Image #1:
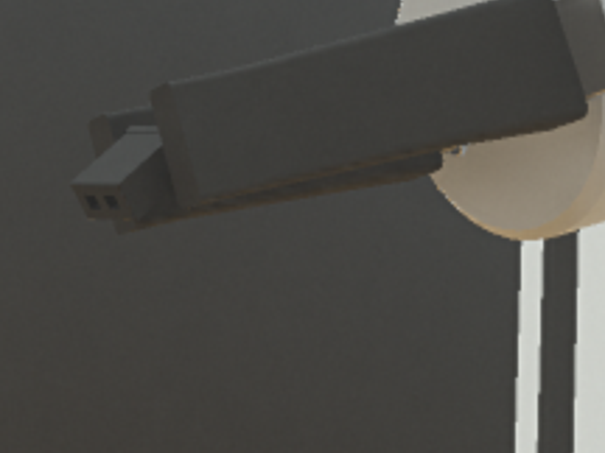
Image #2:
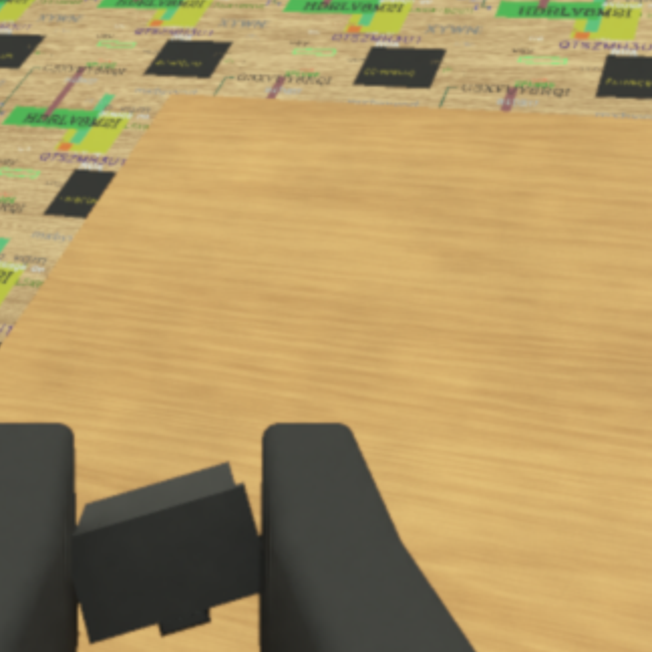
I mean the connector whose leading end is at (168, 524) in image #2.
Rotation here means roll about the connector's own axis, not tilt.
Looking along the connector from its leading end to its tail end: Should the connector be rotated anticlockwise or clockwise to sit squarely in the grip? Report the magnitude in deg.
anticlockwise, 16°
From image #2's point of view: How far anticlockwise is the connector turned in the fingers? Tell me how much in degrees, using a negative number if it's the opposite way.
16
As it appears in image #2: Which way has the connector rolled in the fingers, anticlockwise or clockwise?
anticlockwise
